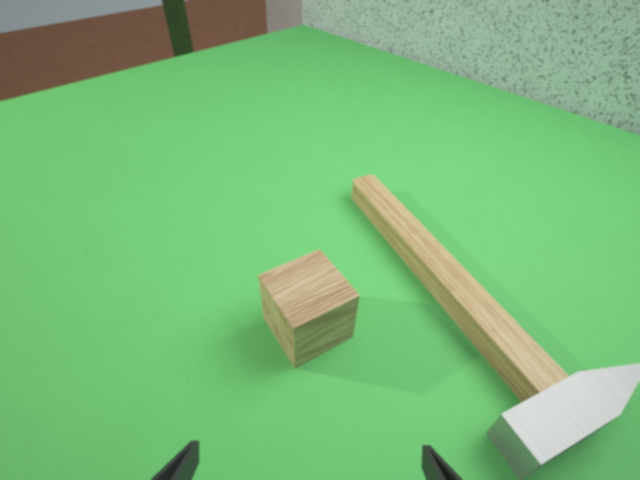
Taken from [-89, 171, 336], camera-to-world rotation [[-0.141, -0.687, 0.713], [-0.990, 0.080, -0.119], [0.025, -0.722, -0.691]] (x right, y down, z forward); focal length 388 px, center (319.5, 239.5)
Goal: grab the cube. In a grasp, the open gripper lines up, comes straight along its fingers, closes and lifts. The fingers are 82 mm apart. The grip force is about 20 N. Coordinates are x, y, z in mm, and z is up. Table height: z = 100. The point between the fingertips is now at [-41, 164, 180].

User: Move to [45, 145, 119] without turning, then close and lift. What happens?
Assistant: It slips out as the fingers close.

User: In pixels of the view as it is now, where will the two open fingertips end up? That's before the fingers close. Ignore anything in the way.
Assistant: [258, 335] and [386, 338]
